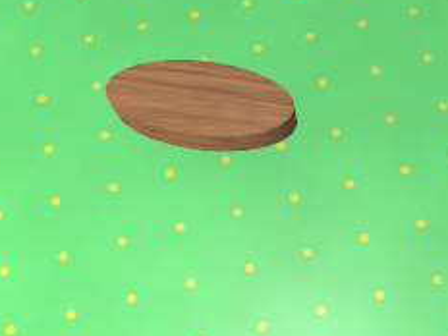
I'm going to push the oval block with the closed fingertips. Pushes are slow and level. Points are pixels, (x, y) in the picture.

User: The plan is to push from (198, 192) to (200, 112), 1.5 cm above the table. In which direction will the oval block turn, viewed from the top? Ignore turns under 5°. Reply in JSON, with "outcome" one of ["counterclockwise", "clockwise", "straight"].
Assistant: {"outcome": "straight"}
